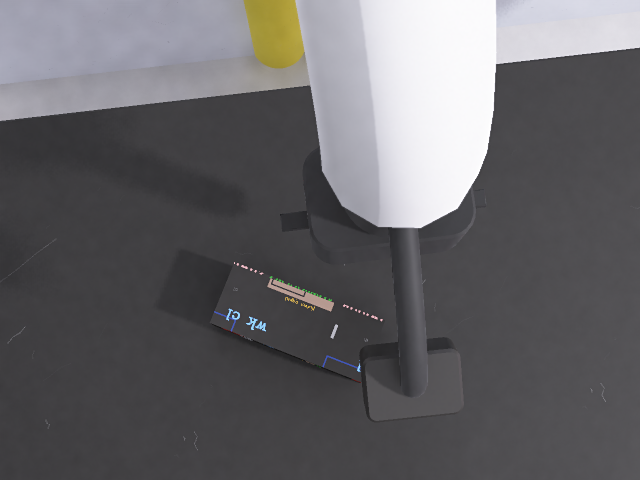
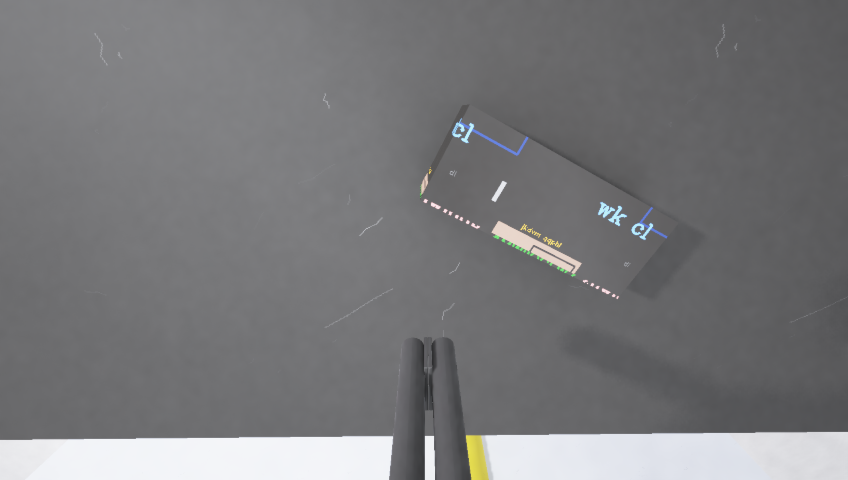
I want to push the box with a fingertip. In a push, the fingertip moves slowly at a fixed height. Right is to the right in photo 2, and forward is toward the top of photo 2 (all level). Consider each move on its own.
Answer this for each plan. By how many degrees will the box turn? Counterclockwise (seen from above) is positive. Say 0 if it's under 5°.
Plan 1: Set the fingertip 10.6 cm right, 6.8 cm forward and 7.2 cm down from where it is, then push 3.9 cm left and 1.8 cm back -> -13
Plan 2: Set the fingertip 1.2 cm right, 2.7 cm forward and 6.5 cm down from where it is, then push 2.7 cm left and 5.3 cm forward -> -14
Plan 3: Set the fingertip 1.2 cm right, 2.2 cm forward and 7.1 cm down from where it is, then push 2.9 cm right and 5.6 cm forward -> -41
